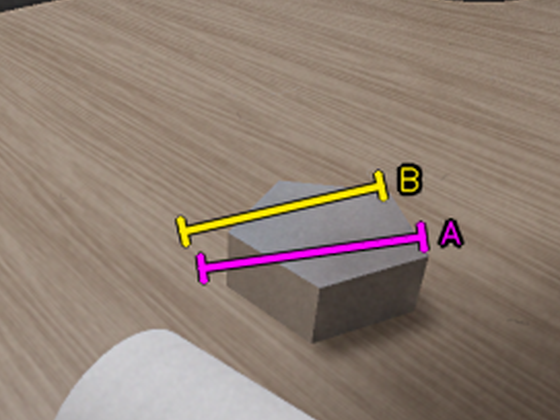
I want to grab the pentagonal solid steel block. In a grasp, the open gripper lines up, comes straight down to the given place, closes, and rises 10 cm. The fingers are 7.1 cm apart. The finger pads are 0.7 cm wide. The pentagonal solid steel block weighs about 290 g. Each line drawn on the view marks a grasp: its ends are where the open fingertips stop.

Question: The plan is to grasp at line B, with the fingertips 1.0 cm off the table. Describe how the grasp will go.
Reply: A finger catches its edge, and pushes it aside.
